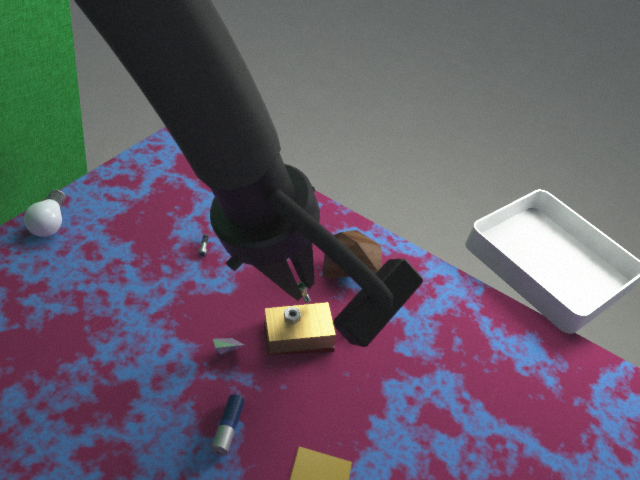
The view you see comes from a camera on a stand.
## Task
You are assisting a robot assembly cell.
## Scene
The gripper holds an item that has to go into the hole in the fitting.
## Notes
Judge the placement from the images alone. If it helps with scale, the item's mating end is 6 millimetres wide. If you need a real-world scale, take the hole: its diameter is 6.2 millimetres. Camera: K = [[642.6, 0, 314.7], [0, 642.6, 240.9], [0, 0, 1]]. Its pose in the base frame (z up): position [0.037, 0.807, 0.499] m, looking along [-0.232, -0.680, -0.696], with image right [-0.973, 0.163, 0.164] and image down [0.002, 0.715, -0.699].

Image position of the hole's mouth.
(292, 313)

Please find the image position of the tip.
(307, 300)

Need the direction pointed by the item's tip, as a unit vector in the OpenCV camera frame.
[0.23, 0.56, 0.80]

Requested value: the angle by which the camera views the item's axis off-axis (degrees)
33 degrees

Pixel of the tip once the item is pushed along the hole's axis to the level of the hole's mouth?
(307, 301)

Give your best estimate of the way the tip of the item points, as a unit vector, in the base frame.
[-0.40, -0.11, -0.91]

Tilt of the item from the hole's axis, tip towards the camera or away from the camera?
Away

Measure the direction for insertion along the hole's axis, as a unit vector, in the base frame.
[-0.11, 0.00, -0.99]

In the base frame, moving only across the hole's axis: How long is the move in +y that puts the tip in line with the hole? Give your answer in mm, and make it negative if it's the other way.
12

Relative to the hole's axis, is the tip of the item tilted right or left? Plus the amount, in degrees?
Right, 16 degrees

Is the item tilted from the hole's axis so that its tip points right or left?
Right

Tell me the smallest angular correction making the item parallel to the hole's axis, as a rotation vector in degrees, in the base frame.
[6, -18, -1]

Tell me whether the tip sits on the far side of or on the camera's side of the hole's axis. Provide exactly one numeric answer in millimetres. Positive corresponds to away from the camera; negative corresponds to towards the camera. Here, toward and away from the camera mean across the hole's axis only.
16

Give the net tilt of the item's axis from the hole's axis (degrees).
19 degrees
